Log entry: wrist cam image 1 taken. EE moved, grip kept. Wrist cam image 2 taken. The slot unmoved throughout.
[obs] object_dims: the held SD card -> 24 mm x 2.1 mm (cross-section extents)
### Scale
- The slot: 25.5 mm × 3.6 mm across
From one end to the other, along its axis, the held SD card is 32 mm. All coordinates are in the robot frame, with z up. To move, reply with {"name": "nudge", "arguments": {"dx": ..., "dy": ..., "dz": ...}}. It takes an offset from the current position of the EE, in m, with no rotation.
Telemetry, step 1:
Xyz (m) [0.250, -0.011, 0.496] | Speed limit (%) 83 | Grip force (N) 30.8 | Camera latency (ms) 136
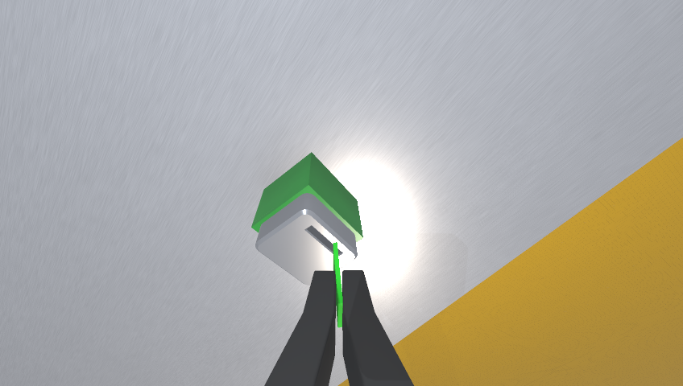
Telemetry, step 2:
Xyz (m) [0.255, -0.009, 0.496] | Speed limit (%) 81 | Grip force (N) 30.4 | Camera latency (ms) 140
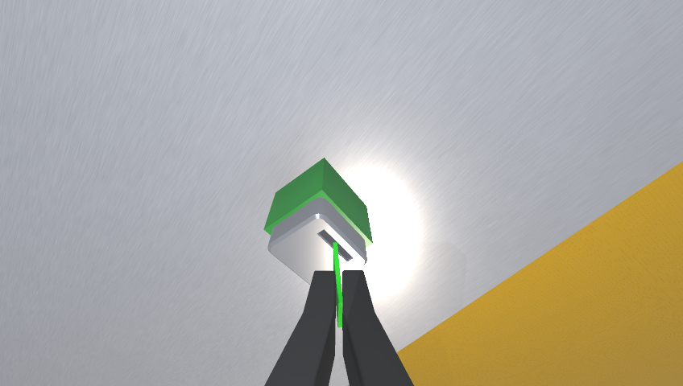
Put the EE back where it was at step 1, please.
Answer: {"name": "nudge", "arguments": {"dx": -0.005, "dy": -0.002, "dz": 0.000}}
